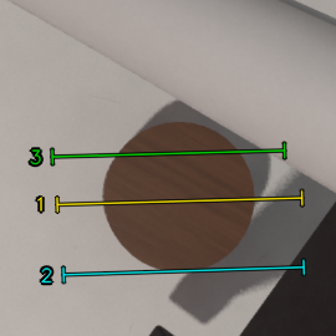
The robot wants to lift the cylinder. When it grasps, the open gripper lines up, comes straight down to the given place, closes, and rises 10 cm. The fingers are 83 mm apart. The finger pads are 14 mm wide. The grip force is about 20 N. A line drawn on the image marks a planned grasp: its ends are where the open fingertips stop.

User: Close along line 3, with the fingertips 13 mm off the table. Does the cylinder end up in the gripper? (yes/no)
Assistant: yes
